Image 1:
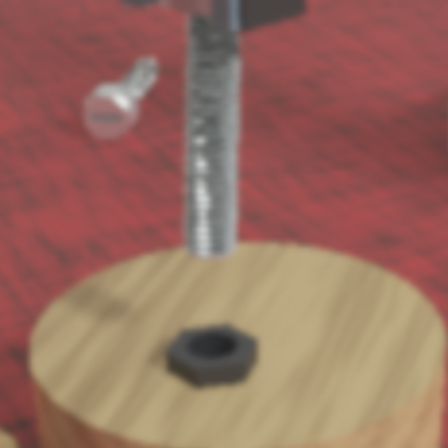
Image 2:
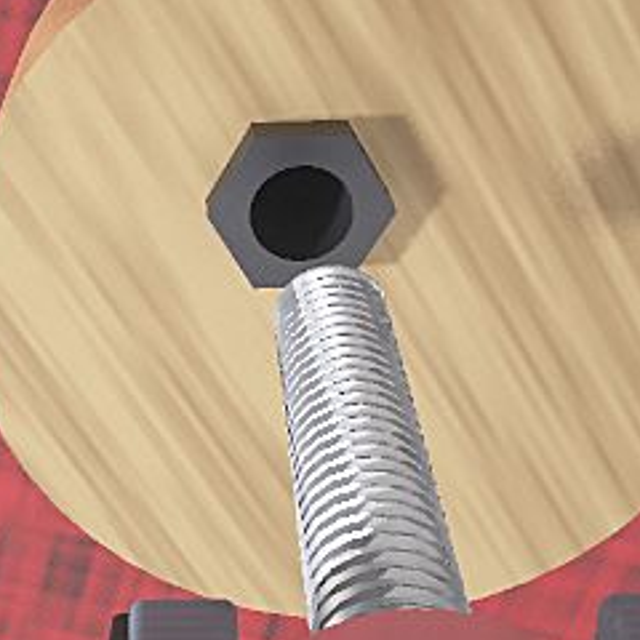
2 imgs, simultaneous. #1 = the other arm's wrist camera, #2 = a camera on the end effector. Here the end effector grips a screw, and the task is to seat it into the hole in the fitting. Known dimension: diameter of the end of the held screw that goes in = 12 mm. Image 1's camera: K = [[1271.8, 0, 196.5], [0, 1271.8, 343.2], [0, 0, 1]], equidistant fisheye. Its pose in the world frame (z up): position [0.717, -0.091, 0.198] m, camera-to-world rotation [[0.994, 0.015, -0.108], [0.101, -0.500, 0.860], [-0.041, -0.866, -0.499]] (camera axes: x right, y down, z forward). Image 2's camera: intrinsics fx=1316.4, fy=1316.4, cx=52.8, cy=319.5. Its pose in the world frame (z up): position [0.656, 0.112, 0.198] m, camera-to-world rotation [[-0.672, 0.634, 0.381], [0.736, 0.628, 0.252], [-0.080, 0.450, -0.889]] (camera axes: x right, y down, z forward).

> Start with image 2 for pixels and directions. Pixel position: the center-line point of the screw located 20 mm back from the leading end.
(350, 421)

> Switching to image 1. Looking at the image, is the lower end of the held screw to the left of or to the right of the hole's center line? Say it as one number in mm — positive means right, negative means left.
0.3

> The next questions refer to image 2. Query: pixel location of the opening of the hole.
(301, 214)

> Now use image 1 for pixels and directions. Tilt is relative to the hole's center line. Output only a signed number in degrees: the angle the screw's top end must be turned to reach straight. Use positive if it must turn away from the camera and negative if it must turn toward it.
-2

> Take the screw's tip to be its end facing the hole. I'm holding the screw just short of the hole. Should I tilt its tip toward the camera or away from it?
Away from the camera.

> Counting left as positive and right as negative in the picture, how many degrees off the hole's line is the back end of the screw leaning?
-3°

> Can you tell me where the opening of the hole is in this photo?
(212, 345)

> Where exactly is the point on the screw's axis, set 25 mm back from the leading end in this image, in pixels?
(211, 145)

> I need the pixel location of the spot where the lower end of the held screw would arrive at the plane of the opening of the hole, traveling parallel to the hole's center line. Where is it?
(213, 342)

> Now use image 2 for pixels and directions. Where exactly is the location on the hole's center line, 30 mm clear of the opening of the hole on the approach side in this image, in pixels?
(327, 327)

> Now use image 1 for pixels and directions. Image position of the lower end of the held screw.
(209, 249)

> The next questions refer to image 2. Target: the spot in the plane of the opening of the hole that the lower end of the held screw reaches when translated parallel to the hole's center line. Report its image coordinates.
(308, 223)

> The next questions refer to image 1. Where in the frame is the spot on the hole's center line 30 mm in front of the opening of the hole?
(207, 229)

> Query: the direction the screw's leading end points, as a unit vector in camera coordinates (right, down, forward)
[-0.01, 0.88, 0.47]

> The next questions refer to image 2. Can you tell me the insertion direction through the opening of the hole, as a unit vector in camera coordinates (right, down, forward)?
[0.08, -0.45, 0.89]

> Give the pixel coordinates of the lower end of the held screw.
(330, 312)

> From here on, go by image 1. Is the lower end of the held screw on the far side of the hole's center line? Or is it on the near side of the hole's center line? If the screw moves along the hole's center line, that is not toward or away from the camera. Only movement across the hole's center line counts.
far side

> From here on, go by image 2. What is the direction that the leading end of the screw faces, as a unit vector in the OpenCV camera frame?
[0.09, -0.50, 0.86]
